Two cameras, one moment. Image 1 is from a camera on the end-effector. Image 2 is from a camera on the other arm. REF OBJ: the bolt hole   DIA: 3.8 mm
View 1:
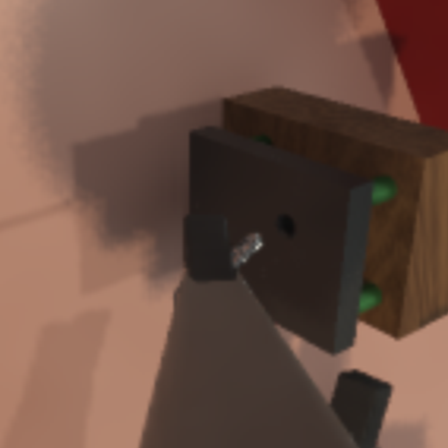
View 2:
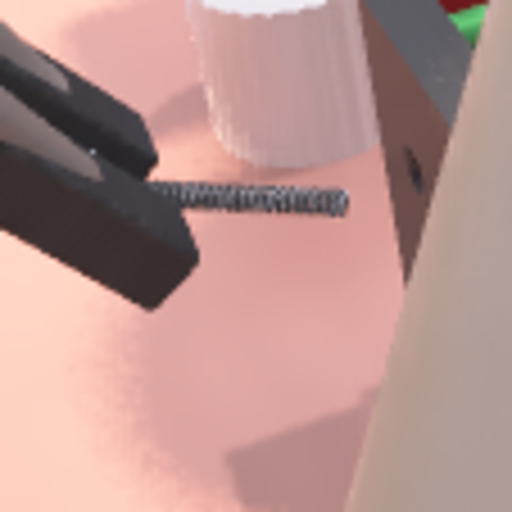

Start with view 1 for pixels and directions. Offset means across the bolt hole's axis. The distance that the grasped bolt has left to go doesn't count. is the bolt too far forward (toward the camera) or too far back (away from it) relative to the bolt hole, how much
too far back, 0.8 mm

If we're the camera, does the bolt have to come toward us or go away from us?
toward us

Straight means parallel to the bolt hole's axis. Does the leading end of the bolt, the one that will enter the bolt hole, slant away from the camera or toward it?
away

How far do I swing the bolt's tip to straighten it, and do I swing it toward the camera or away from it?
21°, toward the camera

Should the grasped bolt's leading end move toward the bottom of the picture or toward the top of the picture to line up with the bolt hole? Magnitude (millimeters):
up, 0.4 mm

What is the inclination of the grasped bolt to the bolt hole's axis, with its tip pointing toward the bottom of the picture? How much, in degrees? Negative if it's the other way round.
-13

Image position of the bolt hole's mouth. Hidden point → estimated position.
[285, 226]

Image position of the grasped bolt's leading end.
[255, 239]

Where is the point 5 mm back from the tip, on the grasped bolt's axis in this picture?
[244, 250]

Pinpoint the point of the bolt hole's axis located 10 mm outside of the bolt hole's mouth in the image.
[247, 240]

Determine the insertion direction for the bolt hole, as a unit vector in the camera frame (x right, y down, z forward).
[0.80, -0.31, 0.52]

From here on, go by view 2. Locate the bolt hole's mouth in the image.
[414, 171]

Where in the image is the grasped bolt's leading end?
[344, 203]

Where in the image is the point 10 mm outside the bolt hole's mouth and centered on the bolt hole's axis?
[318, 202]

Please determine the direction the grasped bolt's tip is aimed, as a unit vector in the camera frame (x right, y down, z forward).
[0.89, 0.08, 0.45]

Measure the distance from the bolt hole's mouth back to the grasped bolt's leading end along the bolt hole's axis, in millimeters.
7.6 mm

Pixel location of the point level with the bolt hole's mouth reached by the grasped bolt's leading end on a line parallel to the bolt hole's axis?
[418, 179]

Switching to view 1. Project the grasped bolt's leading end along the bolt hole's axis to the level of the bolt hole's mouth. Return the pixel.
[283, 229]

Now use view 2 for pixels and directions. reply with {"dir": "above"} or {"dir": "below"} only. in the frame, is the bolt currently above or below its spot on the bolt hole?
{"dir": "below"}

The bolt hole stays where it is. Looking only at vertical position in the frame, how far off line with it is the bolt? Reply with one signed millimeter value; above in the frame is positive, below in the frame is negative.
-0.9 mm
